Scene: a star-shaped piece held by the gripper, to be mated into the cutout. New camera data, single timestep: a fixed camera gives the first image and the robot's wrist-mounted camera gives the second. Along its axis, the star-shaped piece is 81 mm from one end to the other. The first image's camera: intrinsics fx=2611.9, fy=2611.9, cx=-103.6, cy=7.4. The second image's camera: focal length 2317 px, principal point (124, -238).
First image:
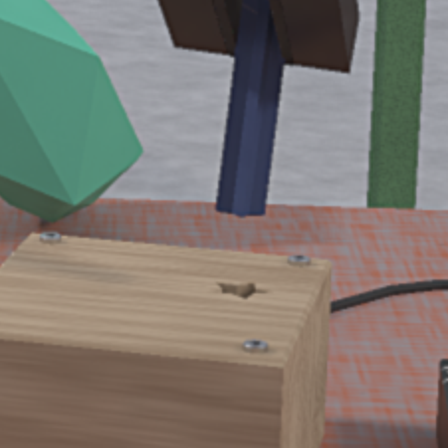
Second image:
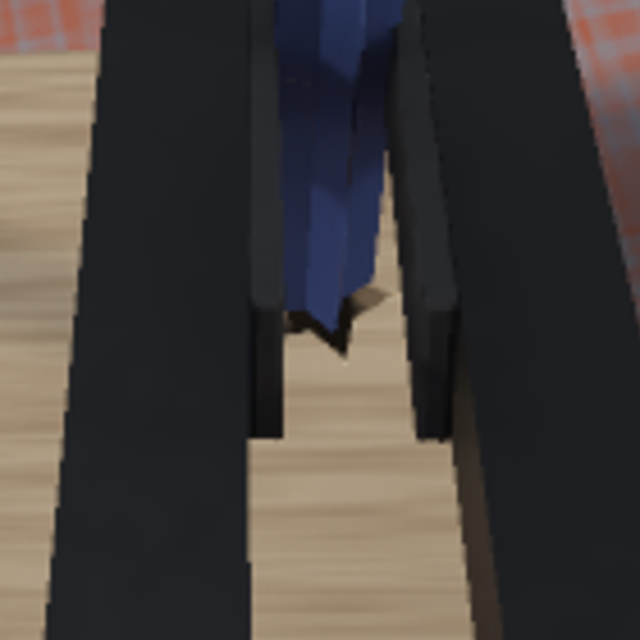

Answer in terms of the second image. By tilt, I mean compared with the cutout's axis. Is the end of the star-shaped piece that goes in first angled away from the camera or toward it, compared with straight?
toward
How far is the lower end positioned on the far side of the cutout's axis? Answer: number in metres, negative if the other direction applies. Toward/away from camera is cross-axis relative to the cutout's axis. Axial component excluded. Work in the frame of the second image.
-0.005
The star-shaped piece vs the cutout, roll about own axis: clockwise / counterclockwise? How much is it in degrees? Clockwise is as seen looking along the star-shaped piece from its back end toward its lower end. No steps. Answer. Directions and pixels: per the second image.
0.0°
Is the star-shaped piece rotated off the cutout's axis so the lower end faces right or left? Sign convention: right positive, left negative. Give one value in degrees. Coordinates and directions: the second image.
-4.7
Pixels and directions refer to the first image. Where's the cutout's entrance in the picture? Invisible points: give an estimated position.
(239, 289)
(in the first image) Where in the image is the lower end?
(238, 212)
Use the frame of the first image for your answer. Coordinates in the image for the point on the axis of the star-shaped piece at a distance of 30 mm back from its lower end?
(259, 46)
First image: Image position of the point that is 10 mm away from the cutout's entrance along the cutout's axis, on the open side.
(241, 235)
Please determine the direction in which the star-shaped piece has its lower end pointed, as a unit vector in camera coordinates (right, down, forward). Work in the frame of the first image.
[-0.10, 0.98, 0.16]
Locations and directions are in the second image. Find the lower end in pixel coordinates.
(314, 283)
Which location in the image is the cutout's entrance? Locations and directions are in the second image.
(322, 296)
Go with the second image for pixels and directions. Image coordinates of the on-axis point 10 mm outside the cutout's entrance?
(316, 249)
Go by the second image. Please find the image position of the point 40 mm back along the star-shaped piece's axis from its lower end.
(330, 23)
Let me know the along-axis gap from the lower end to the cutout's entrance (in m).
0.015 m
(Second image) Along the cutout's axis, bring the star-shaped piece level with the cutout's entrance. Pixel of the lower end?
(323, 354)
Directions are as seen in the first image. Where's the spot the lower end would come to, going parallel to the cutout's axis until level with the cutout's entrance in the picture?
(234, 296)
